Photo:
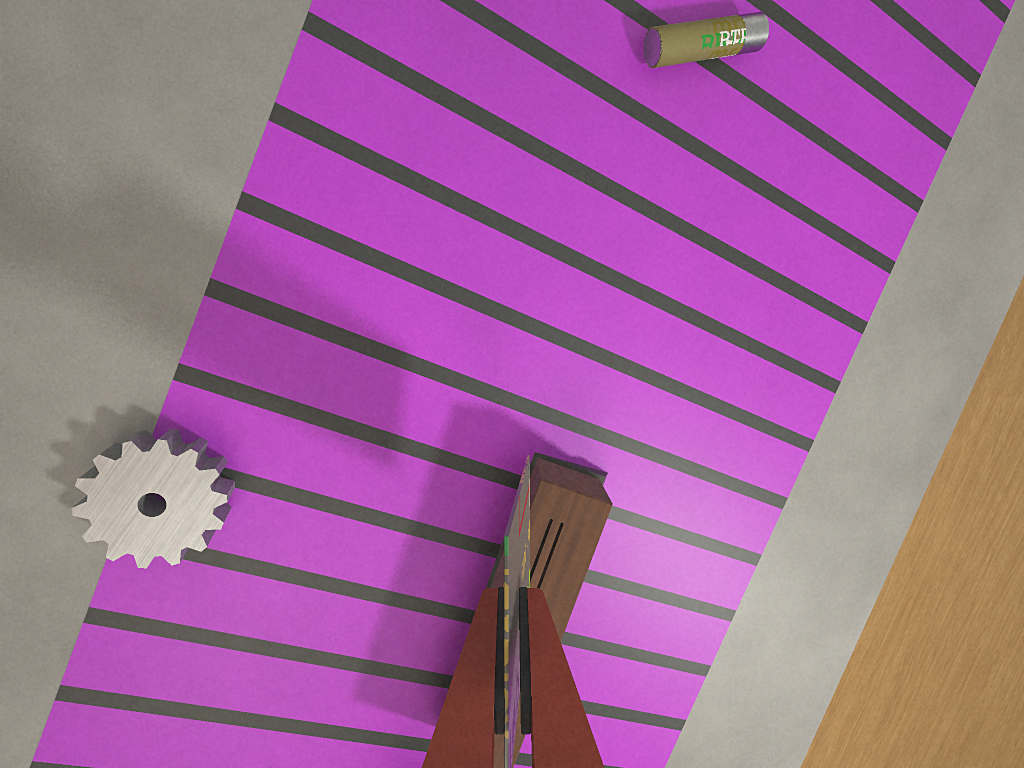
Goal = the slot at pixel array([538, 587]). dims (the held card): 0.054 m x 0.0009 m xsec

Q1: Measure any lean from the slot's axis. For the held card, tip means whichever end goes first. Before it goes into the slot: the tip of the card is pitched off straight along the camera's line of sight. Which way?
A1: Away from the lens

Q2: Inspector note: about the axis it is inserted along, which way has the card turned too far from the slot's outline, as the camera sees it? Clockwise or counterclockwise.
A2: counterclockwise

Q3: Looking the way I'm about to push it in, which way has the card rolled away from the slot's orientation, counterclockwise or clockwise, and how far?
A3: Counterclockwise, 19°.

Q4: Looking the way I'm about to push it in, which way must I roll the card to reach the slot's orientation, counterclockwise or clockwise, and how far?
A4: Clockwise, 19°.

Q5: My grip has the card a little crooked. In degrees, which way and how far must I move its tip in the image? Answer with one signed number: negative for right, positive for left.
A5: 4°

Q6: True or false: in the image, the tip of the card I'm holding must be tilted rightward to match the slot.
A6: False

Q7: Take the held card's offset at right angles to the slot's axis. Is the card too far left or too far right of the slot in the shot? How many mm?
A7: Left, 2.5 mm

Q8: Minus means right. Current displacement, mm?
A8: 2.5 mm

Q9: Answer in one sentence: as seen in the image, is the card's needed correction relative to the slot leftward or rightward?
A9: Its needed correction is rightward.

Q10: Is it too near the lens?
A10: Yes

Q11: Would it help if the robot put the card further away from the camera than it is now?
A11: Yes

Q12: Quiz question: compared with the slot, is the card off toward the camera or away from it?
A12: Toward it
